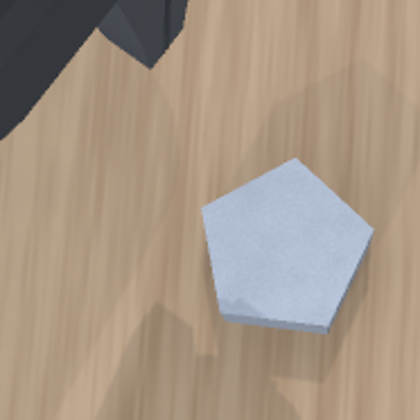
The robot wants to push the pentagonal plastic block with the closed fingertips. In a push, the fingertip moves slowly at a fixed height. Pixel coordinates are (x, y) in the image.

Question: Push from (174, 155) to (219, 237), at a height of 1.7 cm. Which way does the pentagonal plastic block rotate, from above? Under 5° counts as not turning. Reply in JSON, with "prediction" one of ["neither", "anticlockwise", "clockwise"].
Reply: {"prediction": "anticlockwise"}
